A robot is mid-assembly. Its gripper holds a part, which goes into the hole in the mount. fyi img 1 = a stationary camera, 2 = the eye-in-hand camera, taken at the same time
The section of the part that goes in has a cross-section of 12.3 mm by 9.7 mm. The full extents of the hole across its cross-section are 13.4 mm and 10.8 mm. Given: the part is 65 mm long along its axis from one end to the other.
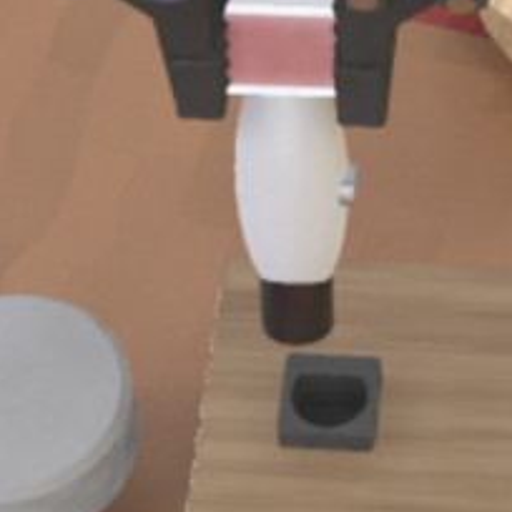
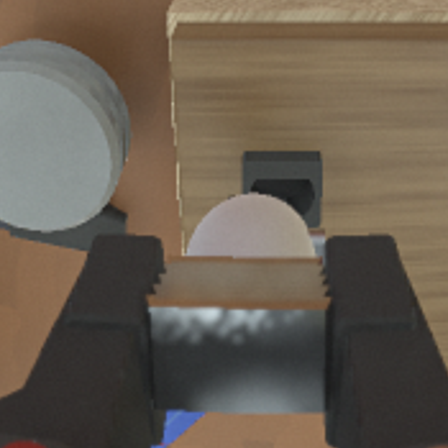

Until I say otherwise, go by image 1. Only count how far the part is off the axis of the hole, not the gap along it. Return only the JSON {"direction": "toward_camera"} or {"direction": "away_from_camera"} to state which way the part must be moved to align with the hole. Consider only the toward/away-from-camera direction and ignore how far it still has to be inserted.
{"direction": "toward_camera"}
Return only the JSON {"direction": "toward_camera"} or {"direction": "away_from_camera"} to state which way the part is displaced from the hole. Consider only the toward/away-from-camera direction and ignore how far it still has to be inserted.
{"direction": "away_from_camera"}
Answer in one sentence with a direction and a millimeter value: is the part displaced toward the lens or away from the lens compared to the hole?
It is displaced 5 mm away from the lens.
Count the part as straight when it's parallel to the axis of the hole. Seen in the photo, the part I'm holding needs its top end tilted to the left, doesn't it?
Yes
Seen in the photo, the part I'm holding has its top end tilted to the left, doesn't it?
No
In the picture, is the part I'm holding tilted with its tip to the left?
Yes
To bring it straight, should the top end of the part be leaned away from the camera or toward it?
Lean it 20 degrees toward the camera.
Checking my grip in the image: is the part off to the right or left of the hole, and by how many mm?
Left, 4 mm
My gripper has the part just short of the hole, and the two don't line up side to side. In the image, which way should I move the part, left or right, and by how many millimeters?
Right, 4 mm
